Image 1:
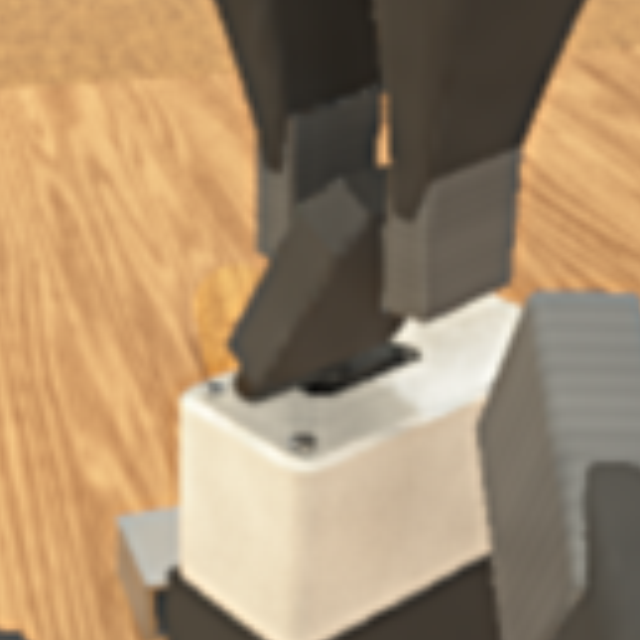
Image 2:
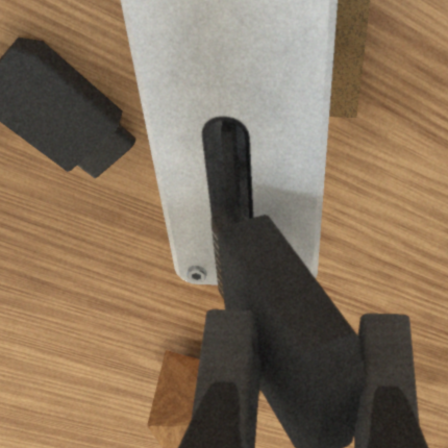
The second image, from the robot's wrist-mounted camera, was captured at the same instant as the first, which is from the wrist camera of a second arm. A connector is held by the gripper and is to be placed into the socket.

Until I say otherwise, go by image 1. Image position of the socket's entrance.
[359, 369]

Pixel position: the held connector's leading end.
[292, 372]

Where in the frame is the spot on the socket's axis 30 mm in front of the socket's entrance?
[370, 215]

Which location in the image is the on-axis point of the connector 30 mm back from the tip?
[361, 261]

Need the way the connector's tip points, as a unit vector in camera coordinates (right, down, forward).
[-0.29, 0.58, 0.76]

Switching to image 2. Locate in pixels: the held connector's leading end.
[228, 252]

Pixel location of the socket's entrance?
[229, 181]

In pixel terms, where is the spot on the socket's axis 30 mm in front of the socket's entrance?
[216, 291]

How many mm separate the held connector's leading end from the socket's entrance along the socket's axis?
4.1 mm

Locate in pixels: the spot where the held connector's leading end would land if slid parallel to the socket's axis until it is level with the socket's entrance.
[230, 239]

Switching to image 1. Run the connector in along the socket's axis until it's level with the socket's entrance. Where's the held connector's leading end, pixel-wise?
[291, 393]

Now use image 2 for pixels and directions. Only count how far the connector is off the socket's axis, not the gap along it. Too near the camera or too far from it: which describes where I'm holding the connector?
Too far from it.

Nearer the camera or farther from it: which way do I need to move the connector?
Nearer the camera.

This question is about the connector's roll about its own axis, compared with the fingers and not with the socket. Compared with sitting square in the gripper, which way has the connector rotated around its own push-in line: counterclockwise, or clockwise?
It has rotated clockwise, by 2 degrees.

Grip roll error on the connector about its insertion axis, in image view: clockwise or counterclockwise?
clockwise

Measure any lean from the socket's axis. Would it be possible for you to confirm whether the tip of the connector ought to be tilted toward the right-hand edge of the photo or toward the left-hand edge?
It ought to be tilted toward the right-hand edge.

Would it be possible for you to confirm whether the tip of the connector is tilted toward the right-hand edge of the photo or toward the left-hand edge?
It is tilted toward the left-hand edge.

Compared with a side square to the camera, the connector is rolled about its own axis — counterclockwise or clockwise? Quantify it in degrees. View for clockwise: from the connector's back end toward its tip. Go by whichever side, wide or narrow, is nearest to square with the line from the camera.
Clockwise, 21°

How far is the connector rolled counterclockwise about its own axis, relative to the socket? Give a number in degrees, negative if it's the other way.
-1

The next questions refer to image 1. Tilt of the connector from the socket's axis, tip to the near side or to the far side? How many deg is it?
Far side, 21°
